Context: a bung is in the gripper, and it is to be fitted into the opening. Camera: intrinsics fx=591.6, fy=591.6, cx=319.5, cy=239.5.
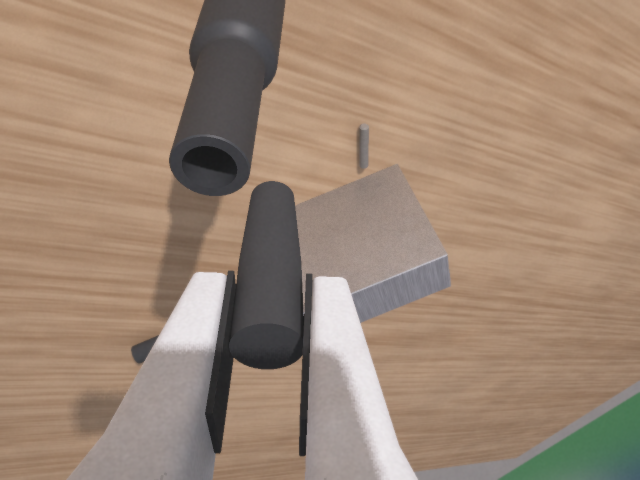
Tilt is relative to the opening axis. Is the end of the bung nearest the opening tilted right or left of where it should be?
left
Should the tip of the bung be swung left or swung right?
It should be swung right.
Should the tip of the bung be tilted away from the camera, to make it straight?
No
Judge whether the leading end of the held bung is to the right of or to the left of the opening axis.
Right
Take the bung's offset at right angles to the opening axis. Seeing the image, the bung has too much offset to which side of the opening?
The right
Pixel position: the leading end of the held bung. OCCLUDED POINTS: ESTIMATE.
(272, 198)
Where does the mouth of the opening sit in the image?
(209, 167)
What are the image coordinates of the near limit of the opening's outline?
(211, 146)
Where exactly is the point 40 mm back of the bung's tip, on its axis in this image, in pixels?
(267, 327)
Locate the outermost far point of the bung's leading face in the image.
(269, 214)
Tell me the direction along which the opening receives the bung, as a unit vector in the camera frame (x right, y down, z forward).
[0.02, -0.74, 0.68]
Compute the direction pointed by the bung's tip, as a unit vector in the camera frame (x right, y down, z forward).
[-0.04, -0.68, 0.73]
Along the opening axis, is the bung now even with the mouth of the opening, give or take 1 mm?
No
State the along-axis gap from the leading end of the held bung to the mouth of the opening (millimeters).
9 mm
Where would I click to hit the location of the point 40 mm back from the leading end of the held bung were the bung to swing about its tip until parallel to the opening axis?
(257, 337)
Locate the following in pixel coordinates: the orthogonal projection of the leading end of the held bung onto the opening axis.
(204, 191)
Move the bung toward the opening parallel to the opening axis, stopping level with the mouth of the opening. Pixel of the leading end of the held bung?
(275, 174)
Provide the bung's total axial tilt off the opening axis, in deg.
5°
